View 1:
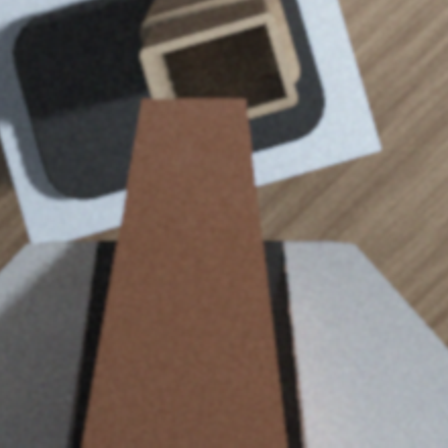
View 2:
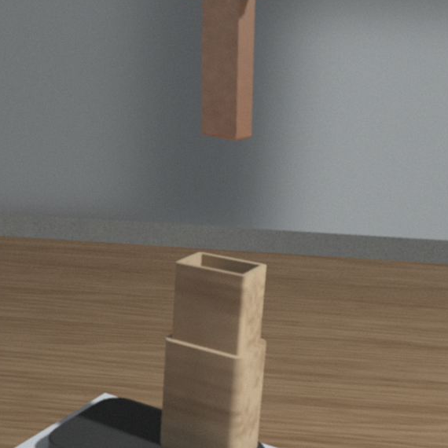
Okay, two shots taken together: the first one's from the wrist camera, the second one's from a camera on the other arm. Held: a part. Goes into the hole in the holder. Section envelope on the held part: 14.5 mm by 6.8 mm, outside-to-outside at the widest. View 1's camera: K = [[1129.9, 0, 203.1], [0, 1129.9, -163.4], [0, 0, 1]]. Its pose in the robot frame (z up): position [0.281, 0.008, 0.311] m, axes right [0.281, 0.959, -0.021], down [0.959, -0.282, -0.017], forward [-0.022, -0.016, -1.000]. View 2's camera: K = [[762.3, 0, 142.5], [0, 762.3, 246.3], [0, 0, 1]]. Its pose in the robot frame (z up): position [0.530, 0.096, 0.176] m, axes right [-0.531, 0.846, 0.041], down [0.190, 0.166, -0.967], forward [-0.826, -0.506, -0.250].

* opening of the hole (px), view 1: [218, 77]
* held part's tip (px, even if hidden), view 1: [194, 120]
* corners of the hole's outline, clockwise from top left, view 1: [149, 56], [266, 22], [288, 97], [171, 131]
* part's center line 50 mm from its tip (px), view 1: [189, 292]
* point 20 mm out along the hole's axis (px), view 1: [217, 101]
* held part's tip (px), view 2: [226, 136]
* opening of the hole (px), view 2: [221, 263]
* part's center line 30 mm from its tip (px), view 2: [227, 35]
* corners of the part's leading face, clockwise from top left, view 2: [204, 134], [216, 132], [247, 138], [236, 140]
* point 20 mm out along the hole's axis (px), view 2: [225, 201]
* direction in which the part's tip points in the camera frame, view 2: [0.02, 0.94, 0.33]
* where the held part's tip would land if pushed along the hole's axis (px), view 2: [217, 260]
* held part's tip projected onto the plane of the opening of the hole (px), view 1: [200, 67]

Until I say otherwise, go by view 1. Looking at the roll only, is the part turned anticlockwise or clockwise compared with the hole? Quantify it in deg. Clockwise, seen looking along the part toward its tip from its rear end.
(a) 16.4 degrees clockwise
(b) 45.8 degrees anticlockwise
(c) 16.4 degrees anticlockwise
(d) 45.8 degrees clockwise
a

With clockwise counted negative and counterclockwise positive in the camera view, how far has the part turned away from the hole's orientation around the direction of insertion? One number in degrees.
-16.4°

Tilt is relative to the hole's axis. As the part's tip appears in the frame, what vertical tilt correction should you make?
Tip tilted down

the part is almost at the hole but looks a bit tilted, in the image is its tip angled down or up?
its tip is angled up.

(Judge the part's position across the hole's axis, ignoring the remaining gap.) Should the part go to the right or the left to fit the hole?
It should go to the right.

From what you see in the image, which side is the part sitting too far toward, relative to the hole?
The left

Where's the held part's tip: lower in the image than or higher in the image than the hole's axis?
higher

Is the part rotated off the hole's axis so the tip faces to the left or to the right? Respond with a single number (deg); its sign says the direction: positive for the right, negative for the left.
-1.2

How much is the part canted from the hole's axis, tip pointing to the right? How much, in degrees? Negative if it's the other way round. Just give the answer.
-1.2
